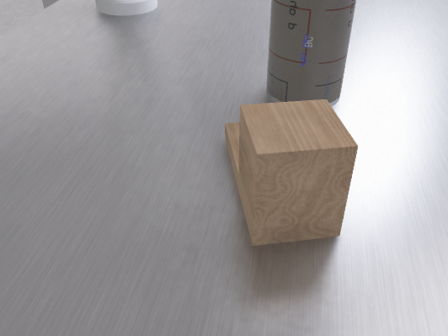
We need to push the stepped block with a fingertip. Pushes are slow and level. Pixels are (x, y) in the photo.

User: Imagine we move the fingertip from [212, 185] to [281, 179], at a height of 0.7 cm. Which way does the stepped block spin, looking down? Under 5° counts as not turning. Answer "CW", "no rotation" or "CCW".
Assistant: CW
